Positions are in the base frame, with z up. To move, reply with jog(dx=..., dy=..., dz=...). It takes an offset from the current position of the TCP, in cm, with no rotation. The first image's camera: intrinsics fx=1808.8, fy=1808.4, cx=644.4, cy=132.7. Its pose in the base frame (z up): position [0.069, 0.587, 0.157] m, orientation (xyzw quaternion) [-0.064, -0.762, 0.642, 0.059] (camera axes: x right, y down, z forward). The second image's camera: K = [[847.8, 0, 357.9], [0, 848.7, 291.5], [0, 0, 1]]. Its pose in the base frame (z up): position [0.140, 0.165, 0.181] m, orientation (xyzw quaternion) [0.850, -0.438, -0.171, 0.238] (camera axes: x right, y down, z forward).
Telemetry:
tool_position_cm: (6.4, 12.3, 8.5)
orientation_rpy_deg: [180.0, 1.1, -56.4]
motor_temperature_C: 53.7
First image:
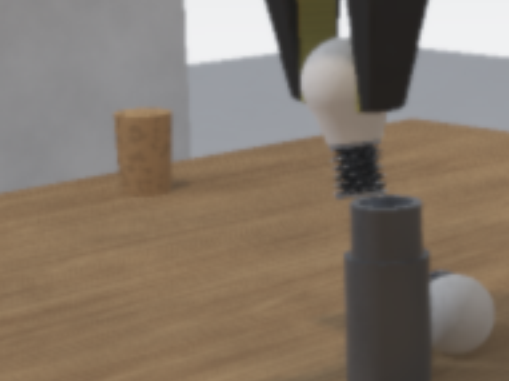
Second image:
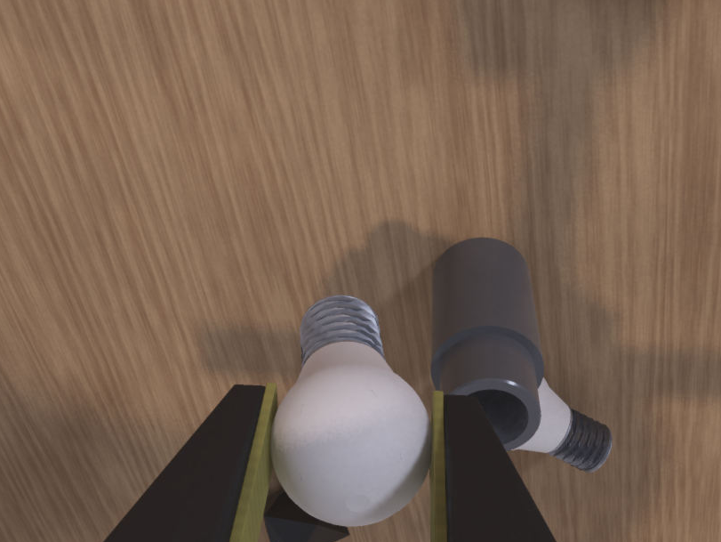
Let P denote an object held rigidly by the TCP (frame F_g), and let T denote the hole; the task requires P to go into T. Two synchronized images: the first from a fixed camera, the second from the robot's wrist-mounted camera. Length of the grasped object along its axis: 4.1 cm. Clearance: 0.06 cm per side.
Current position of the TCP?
(6.4, 12.3, 8.5)
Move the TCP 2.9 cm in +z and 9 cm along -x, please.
jog(dx=-9.0, dy=0.0, dz=2.9)
